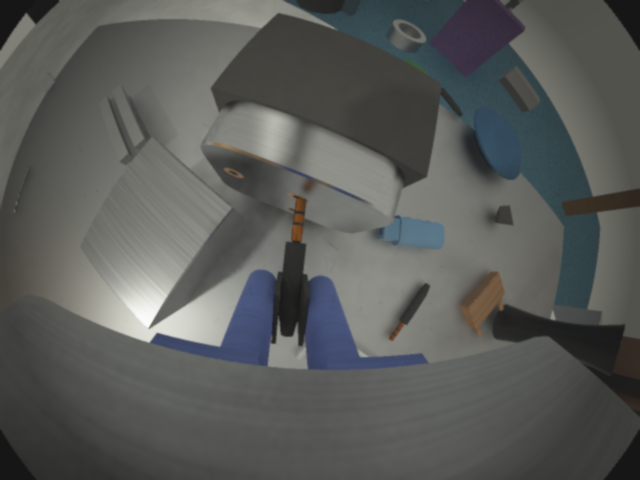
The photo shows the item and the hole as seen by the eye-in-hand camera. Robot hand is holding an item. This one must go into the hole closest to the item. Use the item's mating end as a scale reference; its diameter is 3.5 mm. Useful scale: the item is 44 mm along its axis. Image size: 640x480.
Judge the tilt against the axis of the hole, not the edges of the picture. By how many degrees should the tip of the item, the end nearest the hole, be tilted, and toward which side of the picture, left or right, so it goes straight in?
14.3° to the right
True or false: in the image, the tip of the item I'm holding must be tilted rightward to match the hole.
True
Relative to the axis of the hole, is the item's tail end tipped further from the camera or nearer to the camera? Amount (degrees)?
Further, 0.8 degrees
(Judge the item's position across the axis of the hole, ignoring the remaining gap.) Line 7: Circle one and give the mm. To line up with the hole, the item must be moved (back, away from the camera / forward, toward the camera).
Back, away from the camera, 5.4 mm
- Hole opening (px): (298, 197)
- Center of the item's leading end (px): (301, 198)
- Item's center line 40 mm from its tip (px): (288, 323)
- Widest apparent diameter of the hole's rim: 11 px
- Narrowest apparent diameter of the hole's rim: 3 px
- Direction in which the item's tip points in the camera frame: [0.11, -0.99, 0.06]
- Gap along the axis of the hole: 1.3 mm
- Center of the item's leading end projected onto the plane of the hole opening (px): (302, 195)
